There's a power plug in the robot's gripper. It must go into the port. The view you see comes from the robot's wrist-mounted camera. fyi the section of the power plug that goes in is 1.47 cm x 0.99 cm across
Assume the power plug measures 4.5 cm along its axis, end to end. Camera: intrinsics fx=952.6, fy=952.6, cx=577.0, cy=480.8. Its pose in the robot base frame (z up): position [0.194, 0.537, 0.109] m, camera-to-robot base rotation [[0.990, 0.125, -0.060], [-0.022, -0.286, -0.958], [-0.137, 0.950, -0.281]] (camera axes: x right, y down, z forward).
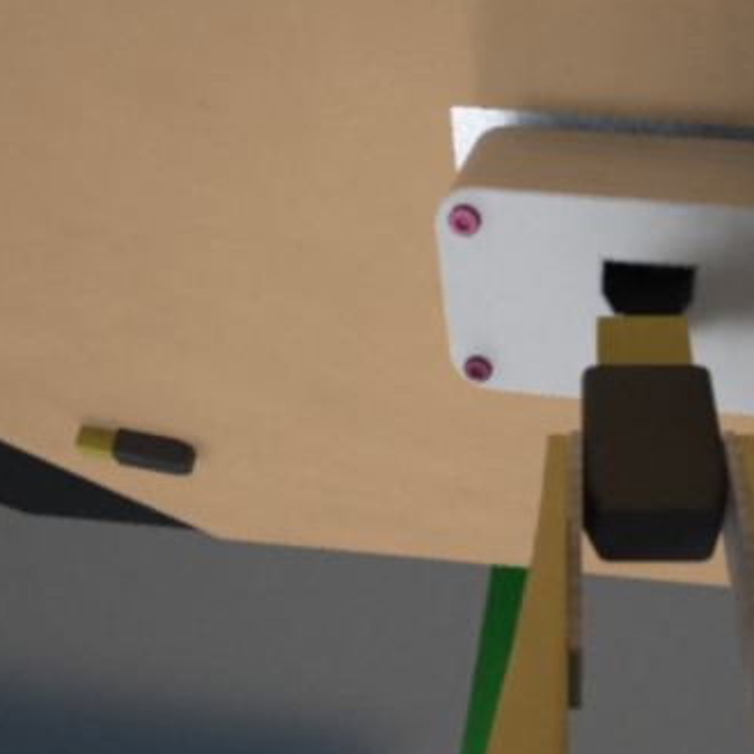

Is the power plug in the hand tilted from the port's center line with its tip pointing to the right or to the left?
Left

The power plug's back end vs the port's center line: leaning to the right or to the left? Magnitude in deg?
Right, 8.9°

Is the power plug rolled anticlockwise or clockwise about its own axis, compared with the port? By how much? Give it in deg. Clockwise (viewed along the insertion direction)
0.0°

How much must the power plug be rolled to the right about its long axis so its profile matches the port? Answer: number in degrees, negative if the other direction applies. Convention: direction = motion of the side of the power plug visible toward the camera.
0.0

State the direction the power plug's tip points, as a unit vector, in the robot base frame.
[-0.13, -0.51, -0.85]

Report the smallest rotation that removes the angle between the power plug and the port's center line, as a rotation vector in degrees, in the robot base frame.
[1, -8, 5]

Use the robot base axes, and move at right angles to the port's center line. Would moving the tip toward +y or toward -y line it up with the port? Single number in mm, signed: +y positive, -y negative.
+4

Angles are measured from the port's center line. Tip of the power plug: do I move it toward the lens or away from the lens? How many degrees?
Toward the lens, 1.9°

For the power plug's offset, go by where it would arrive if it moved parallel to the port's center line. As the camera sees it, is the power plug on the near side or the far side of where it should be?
the far side

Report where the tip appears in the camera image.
[640, 340]

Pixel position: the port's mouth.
[646, 291]

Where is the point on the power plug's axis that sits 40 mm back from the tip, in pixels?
[654, 508]

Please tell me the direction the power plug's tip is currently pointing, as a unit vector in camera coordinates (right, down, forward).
[0.00, -0.68, 0.74]

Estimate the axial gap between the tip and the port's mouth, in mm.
9 mm

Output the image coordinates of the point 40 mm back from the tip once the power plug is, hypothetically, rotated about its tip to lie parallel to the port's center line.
[607, 508]

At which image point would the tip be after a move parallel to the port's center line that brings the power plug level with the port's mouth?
[645, 312]
